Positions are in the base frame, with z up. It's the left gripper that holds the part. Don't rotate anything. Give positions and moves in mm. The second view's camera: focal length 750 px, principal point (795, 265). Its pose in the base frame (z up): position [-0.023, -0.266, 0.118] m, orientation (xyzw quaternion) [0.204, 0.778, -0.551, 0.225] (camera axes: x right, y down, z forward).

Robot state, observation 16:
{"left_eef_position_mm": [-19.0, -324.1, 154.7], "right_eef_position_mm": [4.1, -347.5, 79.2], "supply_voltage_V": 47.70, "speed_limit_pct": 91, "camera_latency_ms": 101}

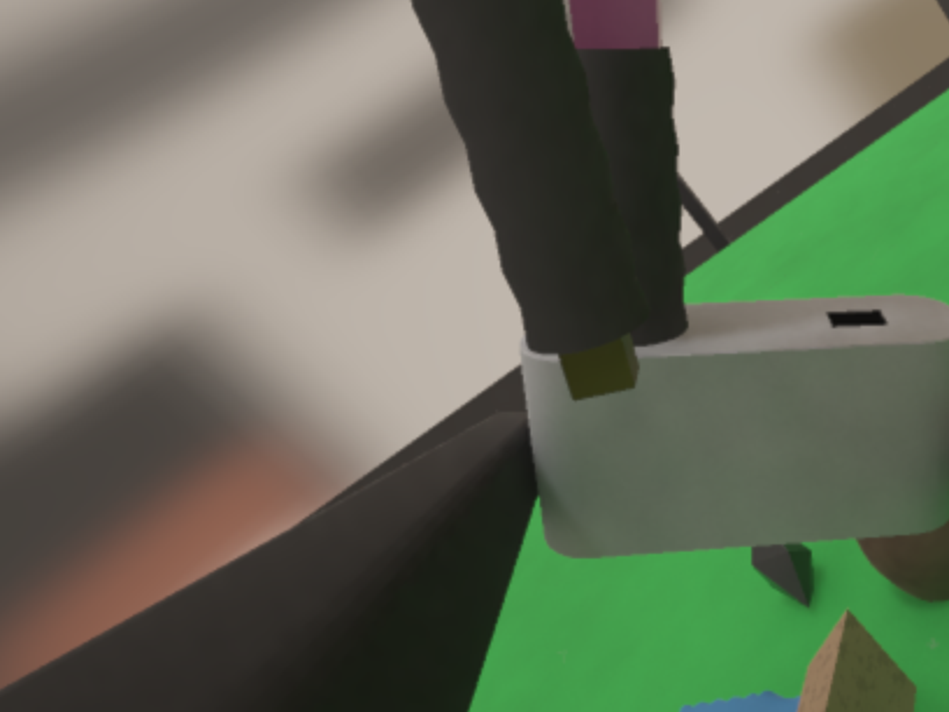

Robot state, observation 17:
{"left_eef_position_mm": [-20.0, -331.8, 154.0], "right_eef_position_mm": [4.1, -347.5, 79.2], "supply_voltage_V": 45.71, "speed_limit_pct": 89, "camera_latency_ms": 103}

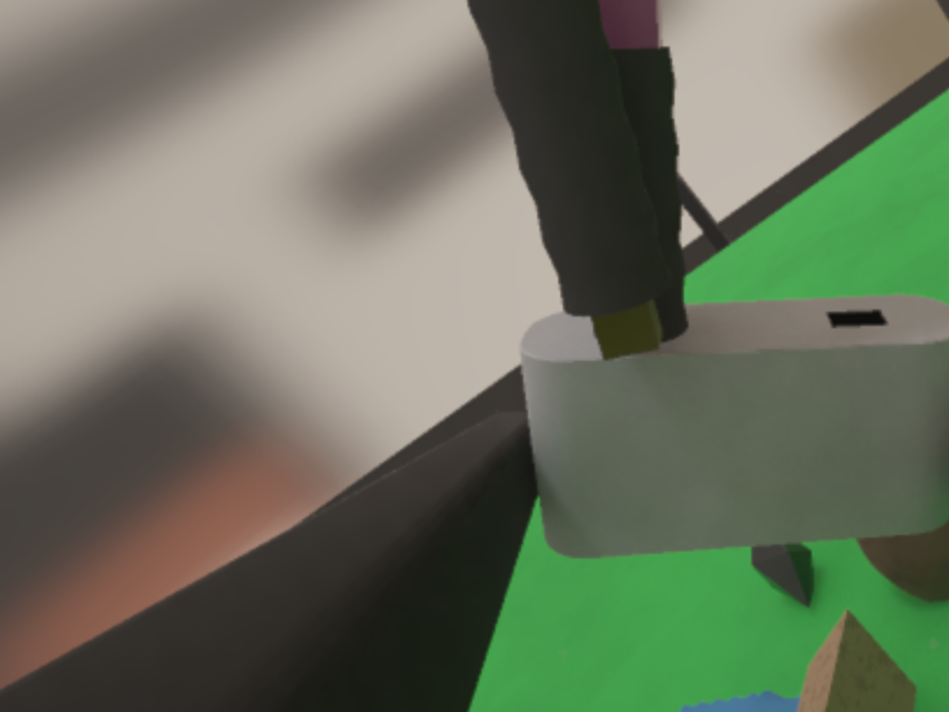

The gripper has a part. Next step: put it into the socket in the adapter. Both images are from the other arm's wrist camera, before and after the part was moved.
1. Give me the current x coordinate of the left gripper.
-20.0 mm

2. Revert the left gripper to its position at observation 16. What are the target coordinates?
[-19.0, -324.1, 154.7]
